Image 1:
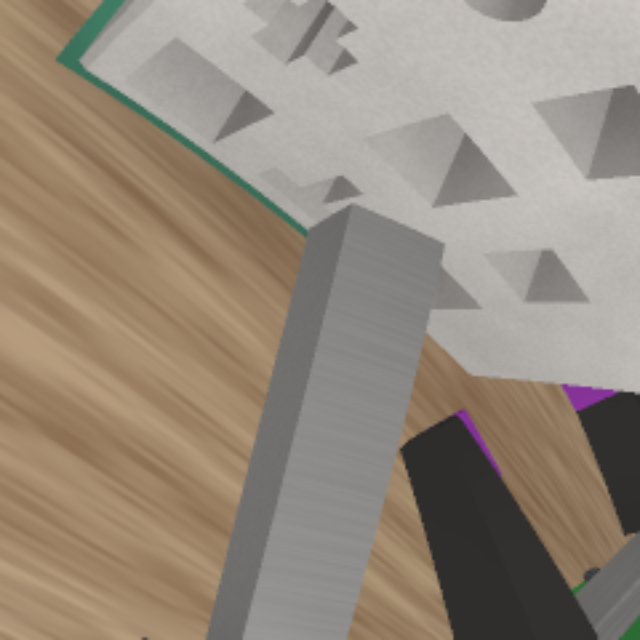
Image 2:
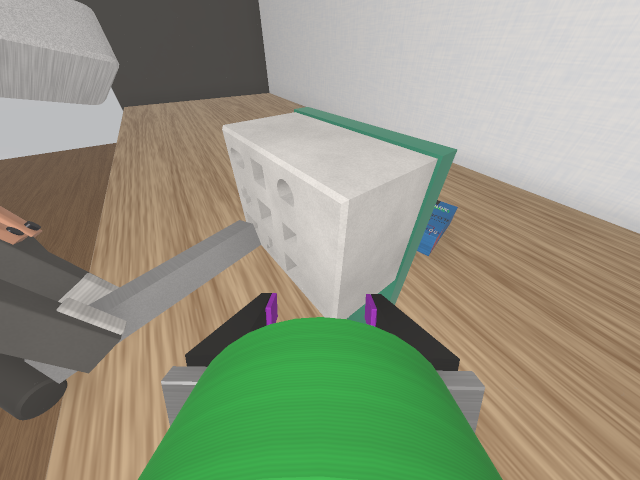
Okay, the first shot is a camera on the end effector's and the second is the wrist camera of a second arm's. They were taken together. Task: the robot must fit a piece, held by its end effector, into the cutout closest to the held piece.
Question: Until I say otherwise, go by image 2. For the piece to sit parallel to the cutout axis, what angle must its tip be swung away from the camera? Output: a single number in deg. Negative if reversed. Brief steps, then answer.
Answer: If it were straight, the piece would be seen about 77° from end-on
It's seen about 67° from end-on
Its tail end leans 77 - 67 = 10° nearer to the camera, so its tip points further from the camera
=> -10
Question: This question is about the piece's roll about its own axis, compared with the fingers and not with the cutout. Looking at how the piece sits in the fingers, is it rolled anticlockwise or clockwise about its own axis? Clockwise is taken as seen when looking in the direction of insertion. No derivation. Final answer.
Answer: clockwise
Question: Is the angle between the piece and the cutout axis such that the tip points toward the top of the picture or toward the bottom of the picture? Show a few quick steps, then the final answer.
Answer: Tip at (250, 232)
50 mm back along its center line: (163, 286)
If it were straight, that would be at (156, 272)
The difference has a component of 14.5 px toward the bottom of the picture
At about 2.11 px/mm, that's 14.5 / 2.11 = 6.9 mm
Its tail end leans asin(6.9 / 50) = 8° that way, so its tip points toward the top of the picture
=> up
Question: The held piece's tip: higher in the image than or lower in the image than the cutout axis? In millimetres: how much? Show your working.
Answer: Tip at (250, 232), cutout at (265, 214)
Gap along the axis ≈ 11.6 mm
Pushed straight in, it lands at (267, 224)
Its miss has a component of 9.7 px toward the bottom of the picture
Scale that way ≈ 1.66 px/mm
Offset = 9.7 / 1.66 = 5.8 mm
=> 5.8 mm lower
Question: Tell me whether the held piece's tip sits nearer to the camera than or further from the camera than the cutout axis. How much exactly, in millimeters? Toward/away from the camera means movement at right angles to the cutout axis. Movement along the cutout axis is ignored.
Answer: 4.2 mm further
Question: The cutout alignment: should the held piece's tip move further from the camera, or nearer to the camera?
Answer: nearer
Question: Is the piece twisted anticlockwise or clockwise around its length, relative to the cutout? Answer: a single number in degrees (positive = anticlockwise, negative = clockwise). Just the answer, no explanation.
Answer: 15
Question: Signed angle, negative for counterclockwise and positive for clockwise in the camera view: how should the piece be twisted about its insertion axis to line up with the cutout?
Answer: 15°
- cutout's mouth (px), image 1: (439, 164)
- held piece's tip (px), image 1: (375, 234)
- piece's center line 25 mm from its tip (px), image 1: (333, 404)
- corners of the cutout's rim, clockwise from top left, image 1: (361, 138), (448, 113), (518, 195), (431, 207)
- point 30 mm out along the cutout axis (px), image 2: (215, 235)
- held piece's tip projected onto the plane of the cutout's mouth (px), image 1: (403, 174)
